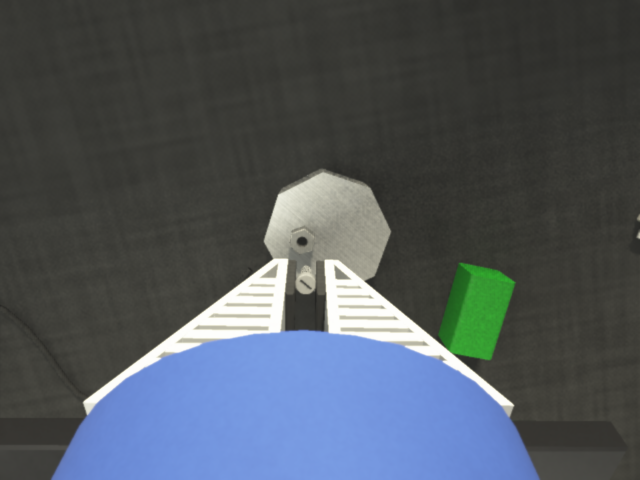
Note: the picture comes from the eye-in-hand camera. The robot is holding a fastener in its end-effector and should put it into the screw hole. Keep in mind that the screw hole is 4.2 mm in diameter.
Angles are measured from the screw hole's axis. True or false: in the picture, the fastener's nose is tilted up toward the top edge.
False
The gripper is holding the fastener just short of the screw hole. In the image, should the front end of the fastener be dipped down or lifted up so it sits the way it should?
up
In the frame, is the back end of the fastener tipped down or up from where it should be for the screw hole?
up
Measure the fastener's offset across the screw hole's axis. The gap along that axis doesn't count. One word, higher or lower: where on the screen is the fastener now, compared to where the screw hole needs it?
lower
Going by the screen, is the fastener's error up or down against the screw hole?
The error is down on the screen.
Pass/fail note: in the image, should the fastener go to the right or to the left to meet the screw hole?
To the left
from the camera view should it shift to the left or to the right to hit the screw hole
to the left
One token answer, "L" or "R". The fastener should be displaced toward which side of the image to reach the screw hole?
L
